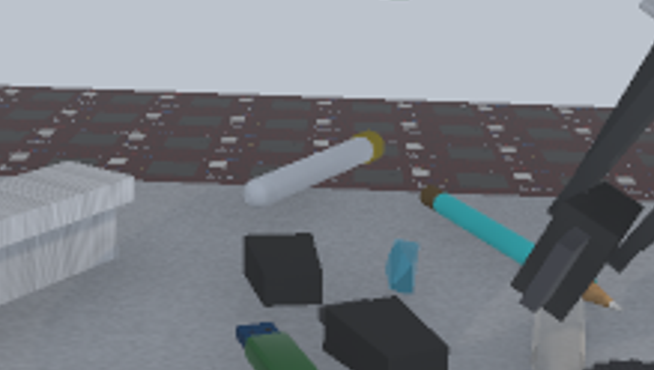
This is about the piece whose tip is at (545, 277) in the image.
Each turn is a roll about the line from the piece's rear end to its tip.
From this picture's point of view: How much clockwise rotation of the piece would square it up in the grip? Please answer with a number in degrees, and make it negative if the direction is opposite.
7
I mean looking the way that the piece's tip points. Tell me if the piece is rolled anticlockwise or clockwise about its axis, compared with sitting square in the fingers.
clockwise
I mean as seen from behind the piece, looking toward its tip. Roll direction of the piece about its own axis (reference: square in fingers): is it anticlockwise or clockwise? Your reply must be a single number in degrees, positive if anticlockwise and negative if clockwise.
-7
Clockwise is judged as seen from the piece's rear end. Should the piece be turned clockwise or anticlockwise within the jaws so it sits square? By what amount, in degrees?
anticlockwise, 7°
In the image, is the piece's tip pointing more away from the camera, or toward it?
toward
